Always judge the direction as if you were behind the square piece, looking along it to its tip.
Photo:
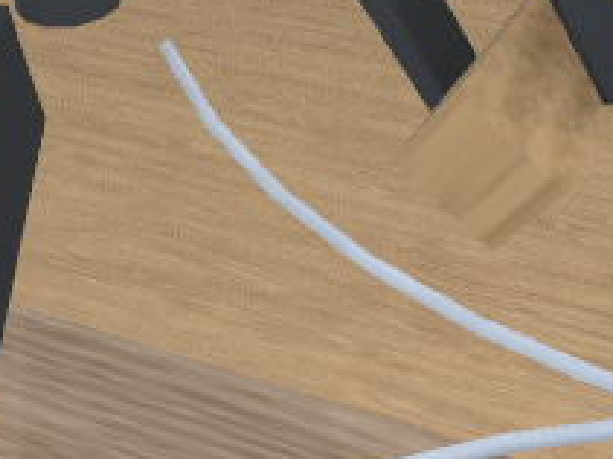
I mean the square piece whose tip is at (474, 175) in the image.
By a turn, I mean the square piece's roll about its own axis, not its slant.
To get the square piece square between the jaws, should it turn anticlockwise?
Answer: Yes
